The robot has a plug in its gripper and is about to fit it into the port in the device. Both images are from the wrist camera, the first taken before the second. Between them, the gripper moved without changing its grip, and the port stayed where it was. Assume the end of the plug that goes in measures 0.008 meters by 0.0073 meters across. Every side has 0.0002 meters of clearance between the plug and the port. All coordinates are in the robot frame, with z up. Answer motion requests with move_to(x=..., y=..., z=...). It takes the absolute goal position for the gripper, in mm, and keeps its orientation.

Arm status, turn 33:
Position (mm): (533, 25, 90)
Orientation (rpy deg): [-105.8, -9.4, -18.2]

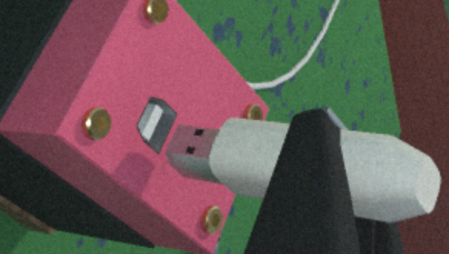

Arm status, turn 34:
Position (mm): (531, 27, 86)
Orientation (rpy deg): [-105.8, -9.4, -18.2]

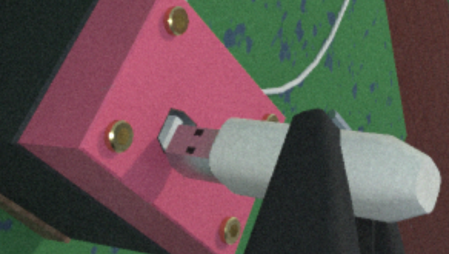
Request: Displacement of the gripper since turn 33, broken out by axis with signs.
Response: (-2, 2, -4)

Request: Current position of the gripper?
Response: (531, 27, 86)

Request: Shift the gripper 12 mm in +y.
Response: move_to(x=531, y=39, z=86)

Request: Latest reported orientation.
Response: [-105.8, -9.4, -18.2]
